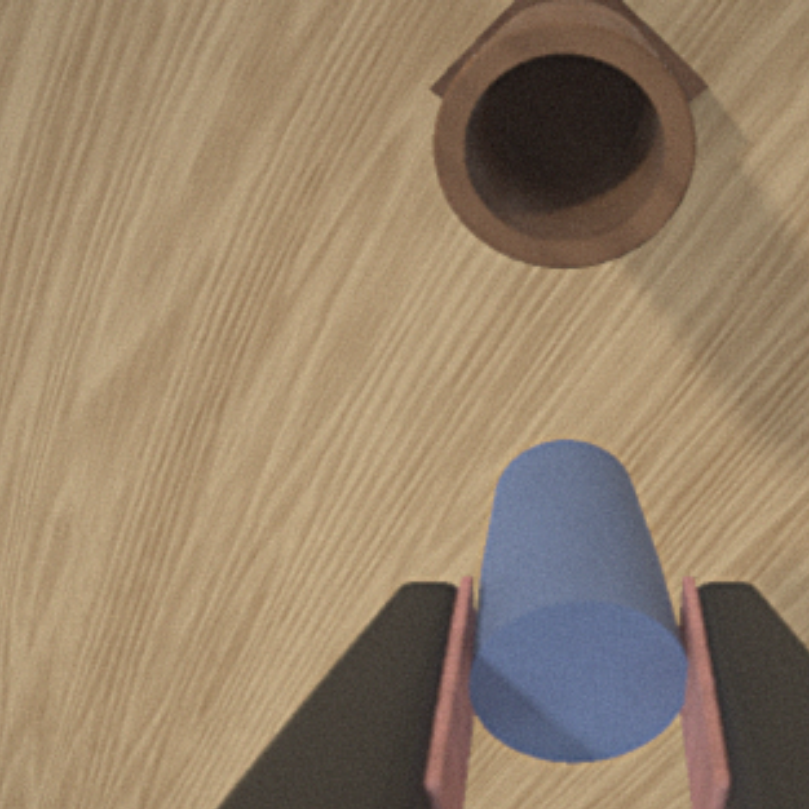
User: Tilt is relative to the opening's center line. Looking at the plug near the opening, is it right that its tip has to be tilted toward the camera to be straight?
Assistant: Yes
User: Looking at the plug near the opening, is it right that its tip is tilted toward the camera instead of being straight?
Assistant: No
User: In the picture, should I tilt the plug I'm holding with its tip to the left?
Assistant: No
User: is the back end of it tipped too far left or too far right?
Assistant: right
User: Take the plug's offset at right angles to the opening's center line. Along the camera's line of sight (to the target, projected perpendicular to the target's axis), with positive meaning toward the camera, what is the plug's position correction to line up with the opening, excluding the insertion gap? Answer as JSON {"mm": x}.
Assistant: {"mm": 39.8}
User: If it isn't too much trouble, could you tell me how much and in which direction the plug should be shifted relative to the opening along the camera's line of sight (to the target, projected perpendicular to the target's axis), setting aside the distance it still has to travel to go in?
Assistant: 39.8 mm toward the camera
